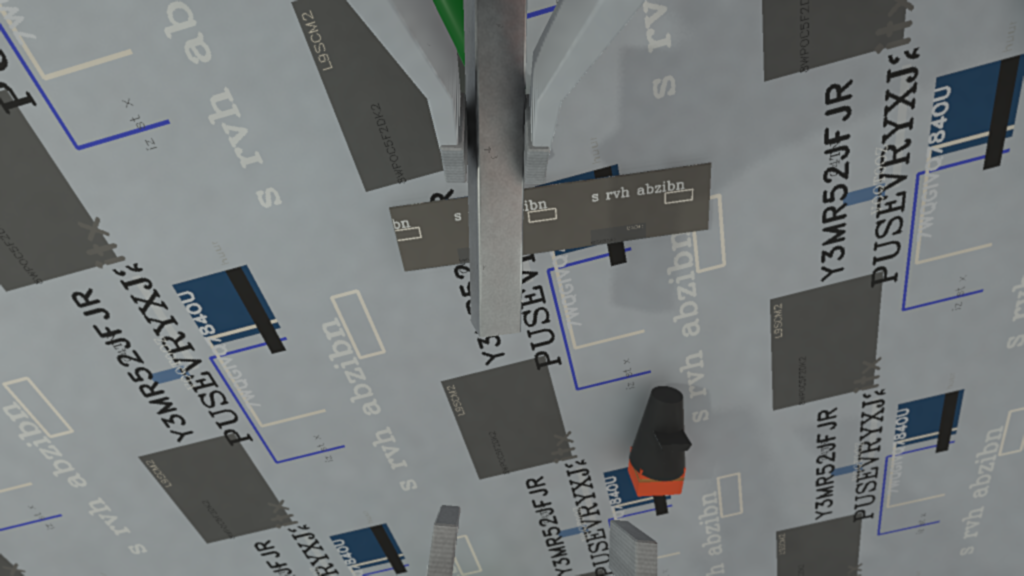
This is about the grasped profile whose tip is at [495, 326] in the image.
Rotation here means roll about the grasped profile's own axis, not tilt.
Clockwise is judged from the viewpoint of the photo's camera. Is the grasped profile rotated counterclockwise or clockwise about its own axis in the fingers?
Counterclockwise

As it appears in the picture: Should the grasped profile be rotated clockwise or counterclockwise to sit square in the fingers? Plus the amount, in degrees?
16° clockwise
